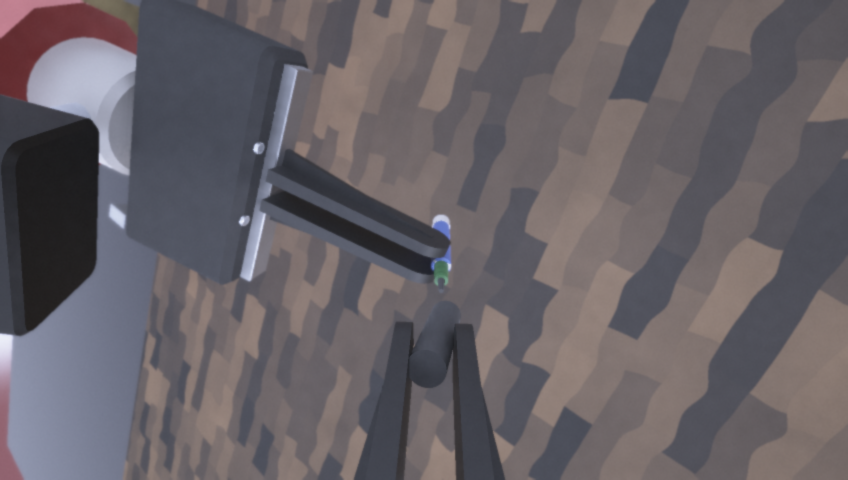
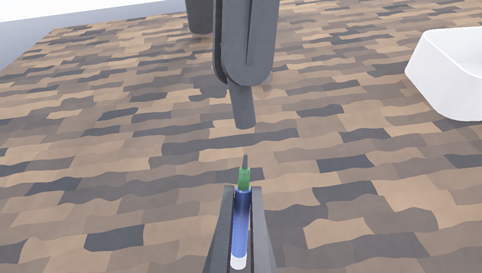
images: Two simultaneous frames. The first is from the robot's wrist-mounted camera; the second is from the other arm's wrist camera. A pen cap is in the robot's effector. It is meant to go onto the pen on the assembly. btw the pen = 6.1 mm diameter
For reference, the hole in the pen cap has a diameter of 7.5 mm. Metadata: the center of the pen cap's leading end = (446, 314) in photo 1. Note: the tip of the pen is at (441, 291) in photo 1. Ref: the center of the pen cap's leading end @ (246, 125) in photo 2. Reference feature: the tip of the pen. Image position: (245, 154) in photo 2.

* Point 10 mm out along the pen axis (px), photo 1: (441, 306)
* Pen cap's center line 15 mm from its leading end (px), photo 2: (241, 95)
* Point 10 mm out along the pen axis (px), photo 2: (247, 135)
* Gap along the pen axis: 15 mm
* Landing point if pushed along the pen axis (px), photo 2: (244, 153)
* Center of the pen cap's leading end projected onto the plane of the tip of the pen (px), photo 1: (445, 290)

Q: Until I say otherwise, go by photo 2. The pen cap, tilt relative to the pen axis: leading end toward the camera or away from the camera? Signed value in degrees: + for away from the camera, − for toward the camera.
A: +14

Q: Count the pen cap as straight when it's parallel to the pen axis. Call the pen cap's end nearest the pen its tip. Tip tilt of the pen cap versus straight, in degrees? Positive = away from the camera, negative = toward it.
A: +14°

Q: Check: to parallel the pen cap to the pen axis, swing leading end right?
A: No

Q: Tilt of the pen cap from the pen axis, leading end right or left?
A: Right

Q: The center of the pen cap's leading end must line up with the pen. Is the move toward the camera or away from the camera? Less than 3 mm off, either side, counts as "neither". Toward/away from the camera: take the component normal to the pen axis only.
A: neither

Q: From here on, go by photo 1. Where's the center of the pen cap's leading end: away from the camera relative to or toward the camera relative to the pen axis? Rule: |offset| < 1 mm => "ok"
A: ok

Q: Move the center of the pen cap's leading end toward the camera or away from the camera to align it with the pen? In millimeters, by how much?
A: 0 mm

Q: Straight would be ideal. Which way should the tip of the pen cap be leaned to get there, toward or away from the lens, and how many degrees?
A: Toward the lens, 17°

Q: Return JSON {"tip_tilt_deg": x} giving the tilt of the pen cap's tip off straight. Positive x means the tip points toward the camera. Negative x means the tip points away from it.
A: {"tip_tilt_deg": -17}
